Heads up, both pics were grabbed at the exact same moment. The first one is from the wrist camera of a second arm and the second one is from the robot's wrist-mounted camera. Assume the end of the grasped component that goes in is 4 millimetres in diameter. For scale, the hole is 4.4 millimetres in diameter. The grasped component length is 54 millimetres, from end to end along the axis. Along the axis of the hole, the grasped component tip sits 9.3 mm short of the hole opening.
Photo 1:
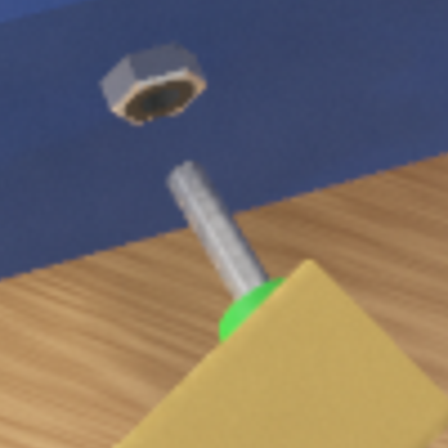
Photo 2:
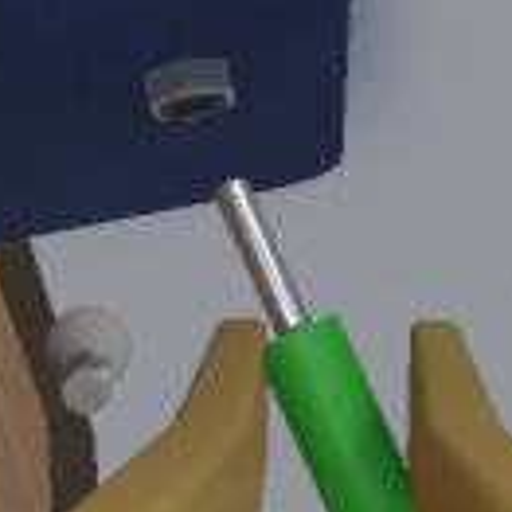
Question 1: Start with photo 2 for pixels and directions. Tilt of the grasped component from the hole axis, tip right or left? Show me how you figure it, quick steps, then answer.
Tip at (227, 181)
30 mm back along its center line: (341, 432)
If it were straight, that would be at (281, 451)
The difference has a component of 63.3 px right
At about 9.31 px/mm, that's 63.3 / 9.31 = 6.8 mm
Its back end leans asin(6.8 / 30) = 13° that way, so its tip points left
=> left

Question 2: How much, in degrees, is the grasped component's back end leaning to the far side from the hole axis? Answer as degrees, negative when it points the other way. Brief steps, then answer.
If it were straight, the grasped component would be seen about 76° from end-on
It's seen about 81° from end-on
Its back end leans 81 - 76 = 5° to the far side, so its tip points to the near side
=> 5
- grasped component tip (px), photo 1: (183, 171)
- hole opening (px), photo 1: (160, 100)
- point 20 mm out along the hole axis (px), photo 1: (226, 274)
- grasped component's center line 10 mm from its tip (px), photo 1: (227, 247)
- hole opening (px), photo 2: (193, 106)
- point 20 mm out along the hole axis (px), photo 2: (227, 281)
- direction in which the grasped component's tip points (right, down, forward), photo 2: [-0.41, -0.91, 0.02]
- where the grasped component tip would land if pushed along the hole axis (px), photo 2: (211, 100)
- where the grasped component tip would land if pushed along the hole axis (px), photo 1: (153, 92)
